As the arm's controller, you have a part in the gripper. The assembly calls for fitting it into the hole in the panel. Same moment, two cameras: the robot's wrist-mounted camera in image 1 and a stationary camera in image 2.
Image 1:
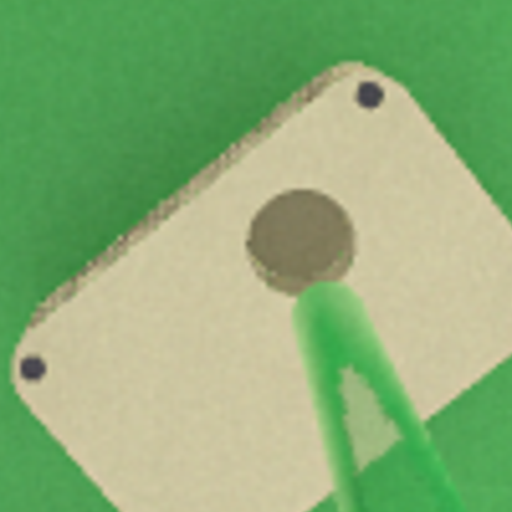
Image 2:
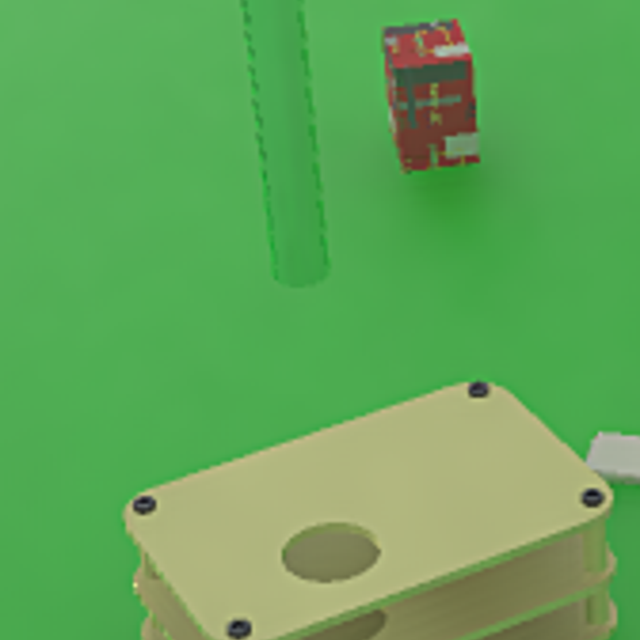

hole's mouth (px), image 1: (301, 244)
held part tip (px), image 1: (328, 317)
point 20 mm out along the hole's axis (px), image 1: (308, 263)
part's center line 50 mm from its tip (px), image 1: (363, 411)
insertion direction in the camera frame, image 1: [0.00, -0.23, 0.97]
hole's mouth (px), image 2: (331, 552)
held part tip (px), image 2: (301, 272)
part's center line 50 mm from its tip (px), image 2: (275, 27)
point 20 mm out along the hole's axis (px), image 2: (322, 469)
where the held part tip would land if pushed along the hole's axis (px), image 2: (331, 552)
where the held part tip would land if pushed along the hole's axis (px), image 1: (301, 244)
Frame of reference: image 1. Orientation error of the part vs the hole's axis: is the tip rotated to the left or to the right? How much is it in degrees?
0°
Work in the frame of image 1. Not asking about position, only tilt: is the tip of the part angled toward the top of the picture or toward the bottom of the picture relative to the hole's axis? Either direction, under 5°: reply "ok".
ok
